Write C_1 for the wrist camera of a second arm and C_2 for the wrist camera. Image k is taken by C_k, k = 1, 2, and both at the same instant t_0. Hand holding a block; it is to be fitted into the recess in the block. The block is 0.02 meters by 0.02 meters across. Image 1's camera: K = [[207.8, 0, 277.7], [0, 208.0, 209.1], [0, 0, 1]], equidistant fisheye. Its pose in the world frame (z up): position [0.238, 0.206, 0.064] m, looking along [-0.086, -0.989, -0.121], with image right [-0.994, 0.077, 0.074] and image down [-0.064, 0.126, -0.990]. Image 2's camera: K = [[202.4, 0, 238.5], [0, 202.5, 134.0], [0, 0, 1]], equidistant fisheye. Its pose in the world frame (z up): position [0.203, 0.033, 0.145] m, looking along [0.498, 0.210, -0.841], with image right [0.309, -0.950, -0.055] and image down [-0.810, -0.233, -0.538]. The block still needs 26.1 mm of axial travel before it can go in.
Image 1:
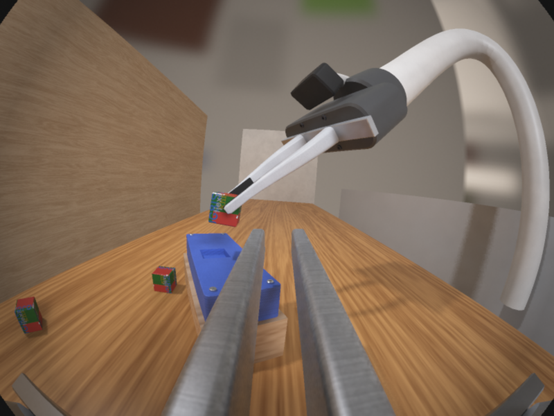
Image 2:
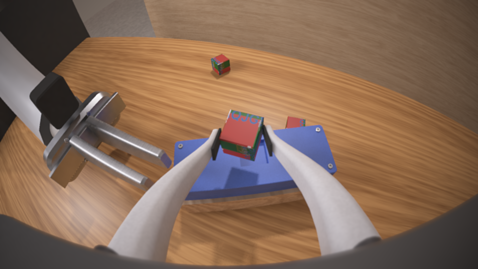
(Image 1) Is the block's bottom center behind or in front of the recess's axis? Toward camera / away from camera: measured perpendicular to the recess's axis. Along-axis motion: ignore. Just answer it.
in front

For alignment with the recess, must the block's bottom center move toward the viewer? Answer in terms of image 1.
no

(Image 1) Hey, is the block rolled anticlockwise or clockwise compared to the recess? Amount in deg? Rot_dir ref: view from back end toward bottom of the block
clockwise, 24°

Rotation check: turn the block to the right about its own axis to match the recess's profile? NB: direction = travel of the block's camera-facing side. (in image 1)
yes

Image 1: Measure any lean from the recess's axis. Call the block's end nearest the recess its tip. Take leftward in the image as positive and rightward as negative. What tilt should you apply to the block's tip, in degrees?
-6°

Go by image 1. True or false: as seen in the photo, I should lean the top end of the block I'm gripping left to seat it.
True

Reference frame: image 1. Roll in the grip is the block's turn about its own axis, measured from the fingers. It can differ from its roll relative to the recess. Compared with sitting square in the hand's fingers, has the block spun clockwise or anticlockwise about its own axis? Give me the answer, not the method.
clockwise
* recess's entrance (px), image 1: (214, 253)
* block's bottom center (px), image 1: (224, 222)
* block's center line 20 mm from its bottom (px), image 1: (228, 195)
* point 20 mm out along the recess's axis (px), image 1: (214, 228)
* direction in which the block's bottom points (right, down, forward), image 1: [-0.18, 0.98, 0.10]
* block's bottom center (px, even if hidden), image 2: (243, 143)
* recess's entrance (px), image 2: (252, 152)
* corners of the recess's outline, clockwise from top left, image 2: (237, 142), (264, 139), (268, 163), (240, 166)
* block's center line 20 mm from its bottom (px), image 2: (241, 128)
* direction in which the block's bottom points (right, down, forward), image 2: [0.07, 0.45, 0.89]
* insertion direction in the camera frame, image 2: [0.05, 0.54, 0.84]
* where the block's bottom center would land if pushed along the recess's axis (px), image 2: (244, 160)
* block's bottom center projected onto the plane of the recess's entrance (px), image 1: (223, 255)
